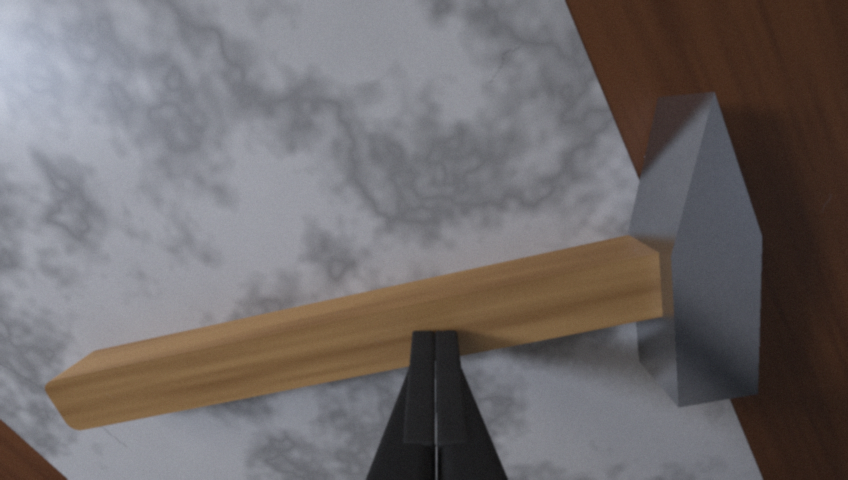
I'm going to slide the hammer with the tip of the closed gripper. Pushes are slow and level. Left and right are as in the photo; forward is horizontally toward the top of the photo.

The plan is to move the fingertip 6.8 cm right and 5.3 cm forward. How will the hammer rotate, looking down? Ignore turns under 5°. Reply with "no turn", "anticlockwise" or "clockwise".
clockwise

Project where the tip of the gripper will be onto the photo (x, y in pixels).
(736, 148)

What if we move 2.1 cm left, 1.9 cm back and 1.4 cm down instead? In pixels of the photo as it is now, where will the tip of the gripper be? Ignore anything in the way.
(368, 372)

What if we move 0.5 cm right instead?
(452, 348)

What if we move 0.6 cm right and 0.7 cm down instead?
(453, 333)

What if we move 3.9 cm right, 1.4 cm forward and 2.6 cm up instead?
(637, 366)

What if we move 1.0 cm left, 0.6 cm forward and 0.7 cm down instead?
(398, 314)
